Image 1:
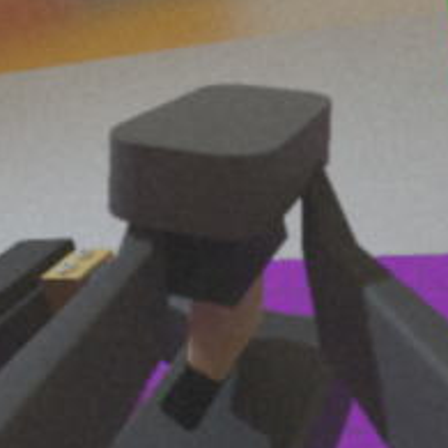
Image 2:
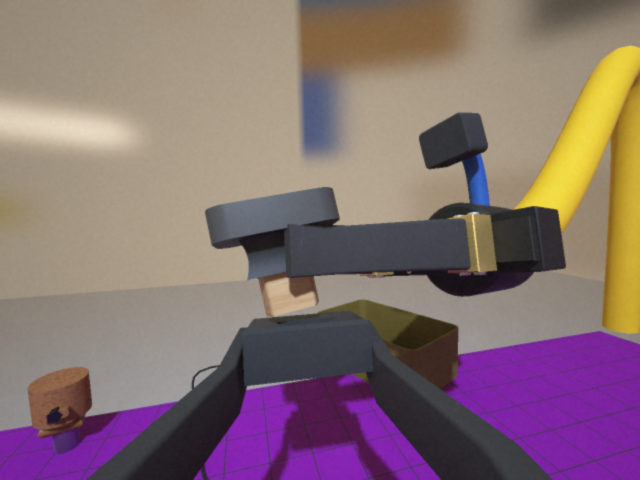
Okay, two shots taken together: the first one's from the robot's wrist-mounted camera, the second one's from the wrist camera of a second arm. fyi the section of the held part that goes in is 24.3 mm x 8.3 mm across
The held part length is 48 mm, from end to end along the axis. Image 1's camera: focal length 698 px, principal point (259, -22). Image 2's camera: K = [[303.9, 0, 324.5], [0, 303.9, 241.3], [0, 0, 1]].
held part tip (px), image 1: (225, 344)
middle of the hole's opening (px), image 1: (203, 376)
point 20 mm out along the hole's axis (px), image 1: (199, 287)
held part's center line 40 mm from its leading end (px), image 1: (232, 150)
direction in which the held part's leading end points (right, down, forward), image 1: [-0.03, 1.00, 0.05]
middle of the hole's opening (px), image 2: (305, 321)
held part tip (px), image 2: (294, 310)
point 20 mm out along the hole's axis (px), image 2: (303, 274)
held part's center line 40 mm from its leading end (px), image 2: (274, 221)
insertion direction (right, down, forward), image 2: [0.07, 0.99, -0.10]
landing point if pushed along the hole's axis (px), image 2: (294, 321)
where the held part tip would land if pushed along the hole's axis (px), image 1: (226, 365)

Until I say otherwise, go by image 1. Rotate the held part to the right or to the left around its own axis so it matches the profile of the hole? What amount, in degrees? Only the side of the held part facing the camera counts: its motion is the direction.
left, 4°

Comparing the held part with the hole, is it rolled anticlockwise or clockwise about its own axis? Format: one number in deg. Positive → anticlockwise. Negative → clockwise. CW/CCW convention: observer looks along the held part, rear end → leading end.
4

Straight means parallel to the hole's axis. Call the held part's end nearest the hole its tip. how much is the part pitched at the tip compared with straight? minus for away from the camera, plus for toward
+8°

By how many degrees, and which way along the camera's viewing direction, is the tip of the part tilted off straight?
8° toward the camera

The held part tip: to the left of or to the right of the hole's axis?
right

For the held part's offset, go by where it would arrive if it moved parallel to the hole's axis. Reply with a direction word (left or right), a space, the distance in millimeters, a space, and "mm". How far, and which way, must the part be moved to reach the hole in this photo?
left 4.7 mm

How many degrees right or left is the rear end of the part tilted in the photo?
4° right.

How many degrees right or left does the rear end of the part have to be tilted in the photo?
4° left.

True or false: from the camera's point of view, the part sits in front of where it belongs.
False

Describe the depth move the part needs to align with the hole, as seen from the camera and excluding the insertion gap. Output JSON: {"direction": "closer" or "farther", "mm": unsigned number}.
{"direction": "closer", "mm": 2.6}

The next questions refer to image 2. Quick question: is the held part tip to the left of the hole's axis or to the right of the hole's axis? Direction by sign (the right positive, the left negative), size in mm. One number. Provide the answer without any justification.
-4.7

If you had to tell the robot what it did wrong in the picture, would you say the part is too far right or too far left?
I'd say it's too far left.
